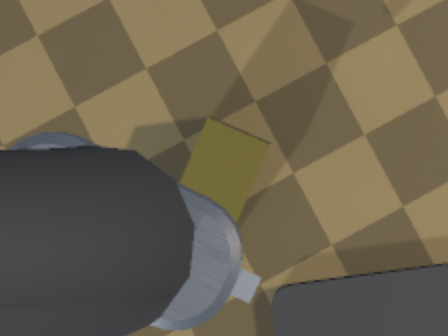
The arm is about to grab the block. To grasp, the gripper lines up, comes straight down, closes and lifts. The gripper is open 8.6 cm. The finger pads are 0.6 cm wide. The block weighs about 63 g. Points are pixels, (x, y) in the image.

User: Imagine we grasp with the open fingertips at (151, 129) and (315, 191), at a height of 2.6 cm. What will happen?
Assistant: It's held firmly, and lifts cleanly.
